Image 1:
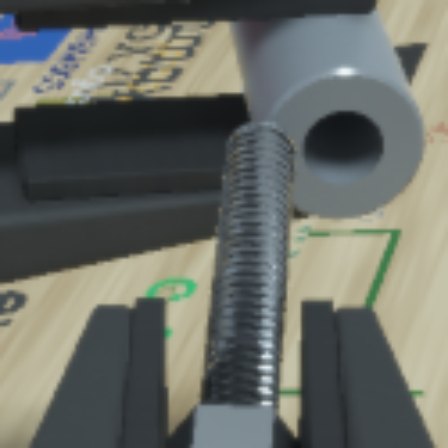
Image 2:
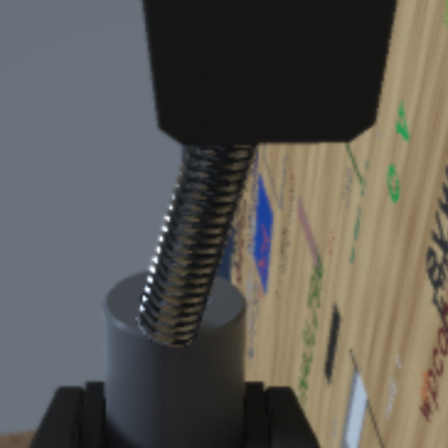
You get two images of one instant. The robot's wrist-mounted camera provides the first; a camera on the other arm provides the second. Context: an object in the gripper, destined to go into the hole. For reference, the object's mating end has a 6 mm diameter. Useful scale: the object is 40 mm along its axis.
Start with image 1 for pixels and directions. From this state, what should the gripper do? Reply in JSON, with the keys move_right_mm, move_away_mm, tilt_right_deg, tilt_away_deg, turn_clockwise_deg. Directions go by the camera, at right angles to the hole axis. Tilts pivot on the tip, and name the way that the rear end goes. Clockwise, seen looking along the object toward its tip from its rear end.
{"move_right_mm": 6.6, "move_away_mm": 2.6, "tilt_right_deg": 12, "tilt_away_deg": -11, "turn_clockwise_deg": 0}
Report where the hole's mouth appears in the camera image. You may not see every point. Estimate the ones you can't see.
(343, 147)
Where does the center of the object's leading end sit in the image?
(261, 146)
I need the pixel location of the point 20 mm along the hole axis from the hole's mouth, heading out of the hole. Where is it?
(379, 262)
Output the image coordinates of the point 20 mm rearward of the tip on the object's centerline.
(246, 313)
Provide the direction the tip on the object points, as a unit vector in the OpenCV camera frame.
[0.07, -0.67, 0.74]
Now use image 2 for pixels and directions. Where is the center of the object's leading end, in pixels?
(166, 328)
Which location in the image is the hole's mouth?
(174, 300)
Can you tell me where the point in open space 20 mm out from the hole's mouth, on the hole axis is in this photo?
(174, 108)
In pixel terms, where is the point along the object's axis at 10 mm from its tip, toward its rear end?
(192, 244)
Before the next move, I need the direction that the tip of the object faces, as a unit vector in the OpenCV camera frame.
[-0.24, 0.75, 0.62]
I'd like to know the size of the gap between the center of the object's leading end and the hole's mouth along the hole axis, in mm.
1
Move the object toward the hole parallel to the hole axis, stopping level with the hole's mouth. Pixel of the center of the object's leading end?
(166, 336)
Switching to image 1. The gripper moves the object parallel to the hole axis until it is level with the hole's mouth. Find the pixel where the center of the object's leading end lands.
(260, 142)
